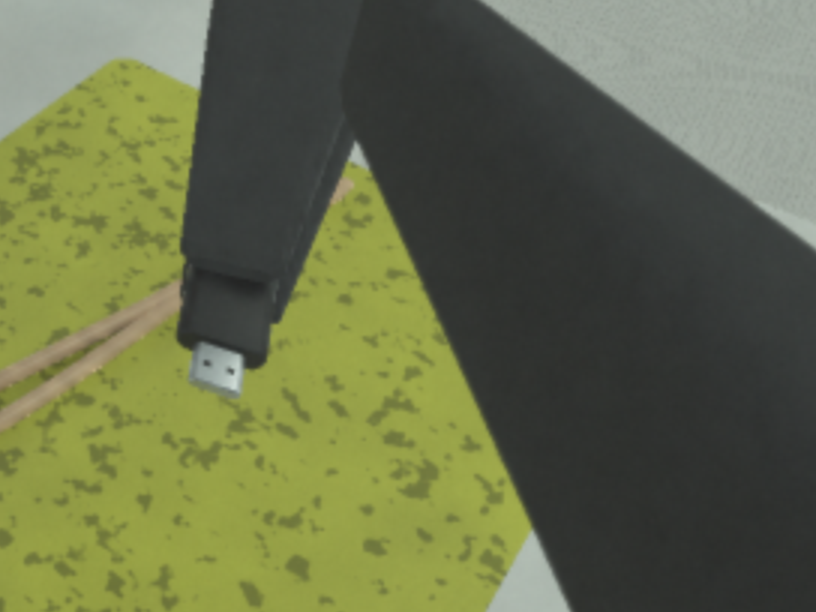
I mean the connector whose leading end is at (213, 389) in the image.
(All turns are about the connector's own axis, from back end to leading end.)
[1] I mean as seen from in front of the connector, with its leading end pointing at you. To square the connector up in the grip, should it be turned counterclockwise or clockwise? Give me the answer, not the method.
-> counterclockwise
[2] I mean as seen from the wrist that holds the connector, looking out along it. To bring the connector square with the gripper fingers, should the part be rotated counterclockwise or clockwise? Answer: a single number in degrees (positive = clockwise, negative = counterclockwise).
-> 14
